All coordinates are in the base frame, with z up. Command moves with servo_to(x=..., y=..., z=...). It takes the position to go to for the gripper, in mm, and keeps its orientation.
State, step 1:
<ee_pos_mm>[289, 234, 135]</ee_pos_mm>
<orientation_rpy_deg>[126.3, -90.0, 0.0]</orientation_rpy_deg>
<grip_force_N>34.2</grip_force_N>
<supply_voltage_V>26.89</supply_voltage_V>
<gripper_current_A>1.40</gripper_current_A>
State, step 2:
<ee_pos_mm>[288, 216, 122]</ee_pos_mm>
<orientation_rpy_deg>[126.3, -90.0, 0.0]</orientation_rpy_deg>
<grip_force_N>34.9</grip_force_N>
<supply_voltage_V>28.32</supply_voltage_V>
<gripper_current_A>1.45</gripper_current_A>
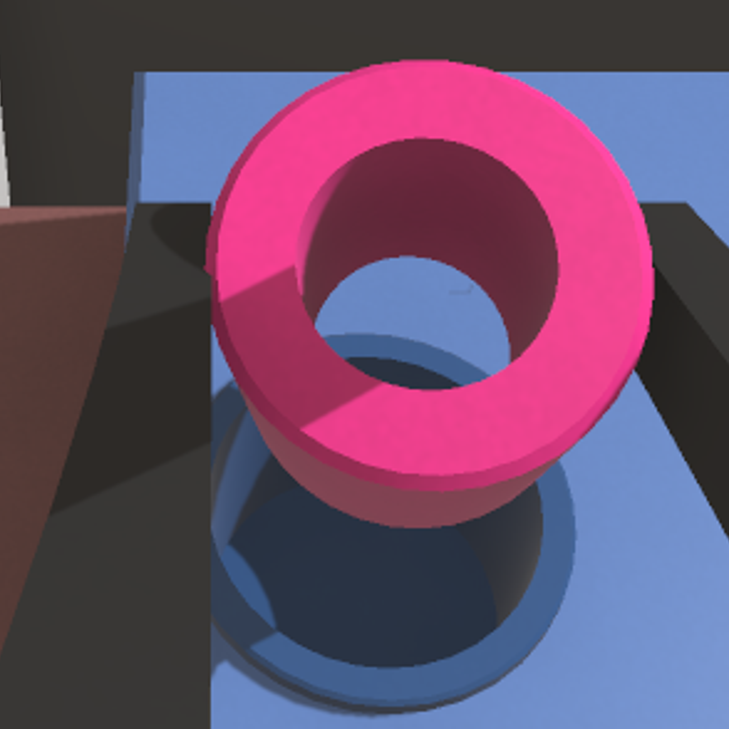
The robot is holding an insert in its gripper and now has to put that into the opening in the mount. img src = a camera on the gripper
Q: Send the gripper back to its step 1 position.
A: servo_to(x=289, y=234, z=135)
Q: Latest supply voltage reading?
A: 28.32 V
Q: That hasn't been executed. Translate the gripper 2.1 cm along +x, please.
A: servo_to(x=309, y=216, z=122)
